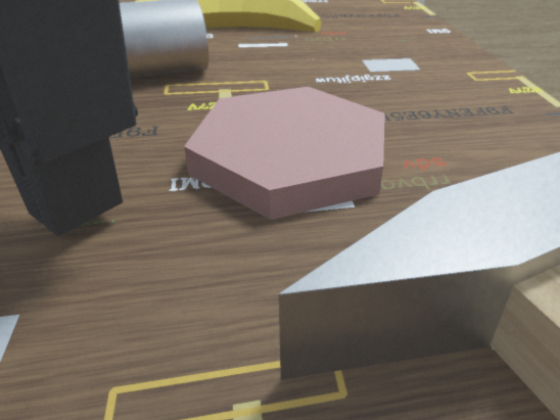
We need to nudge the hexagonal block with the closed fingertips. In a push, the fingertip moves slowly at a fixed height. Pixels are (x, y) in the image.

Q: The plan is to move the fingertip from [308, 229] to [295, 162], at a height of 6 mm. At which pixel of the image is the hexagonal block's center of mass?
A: [292, 142]

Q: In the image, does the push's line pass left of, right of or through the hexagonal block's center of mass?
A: Through it

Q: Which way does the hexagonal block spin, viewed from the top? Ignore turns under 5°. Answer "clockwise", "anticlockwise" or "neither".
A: neither
